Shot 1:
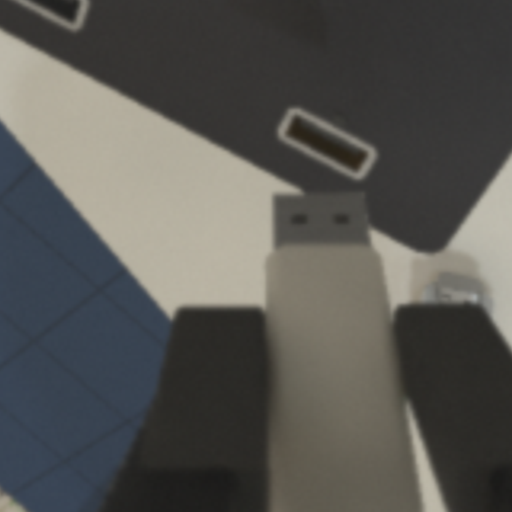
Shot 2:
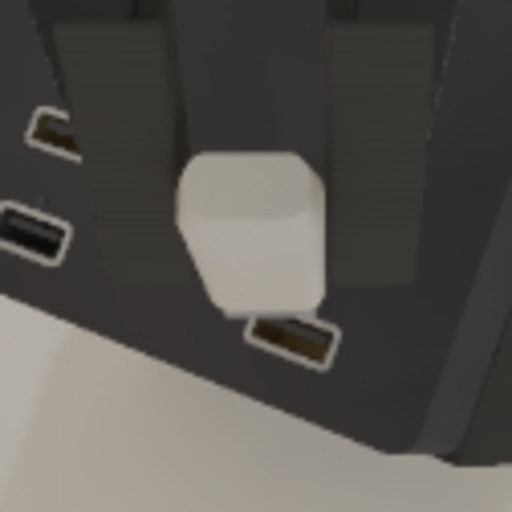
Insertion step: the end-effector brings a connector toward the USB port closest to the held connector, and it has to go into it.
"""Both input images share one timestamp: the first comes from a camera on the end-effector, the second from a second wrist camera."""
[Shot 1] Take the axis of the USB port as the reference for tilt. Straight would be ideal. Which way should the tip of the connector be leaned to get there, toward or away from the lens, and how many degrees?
Toward the lens, 10°

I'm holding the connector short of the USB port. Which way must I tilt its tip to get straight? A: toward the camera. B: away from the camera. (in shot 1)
A

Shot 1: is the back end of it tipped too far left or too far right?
right

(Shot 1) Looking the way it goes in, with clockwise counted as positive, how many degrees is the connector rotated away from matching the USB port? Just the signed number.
-22

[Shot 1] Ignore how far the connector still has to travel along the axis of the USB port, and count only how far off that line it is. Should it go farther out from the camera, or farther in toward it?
Farther out from the camera, 3.7 mm.

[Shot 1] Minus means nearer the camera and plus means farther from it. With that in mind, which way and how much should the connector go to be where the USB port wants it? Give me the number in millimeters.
+3.7 mm

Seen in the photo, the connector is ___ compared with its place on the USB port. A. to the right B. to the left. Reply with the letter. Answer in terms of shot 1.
A

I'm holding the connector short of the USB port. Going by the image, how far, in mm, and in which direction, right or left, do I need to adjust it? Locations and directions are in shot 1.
2.3 mm, left

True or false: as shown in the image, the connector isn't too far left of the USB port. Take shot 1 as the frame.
True
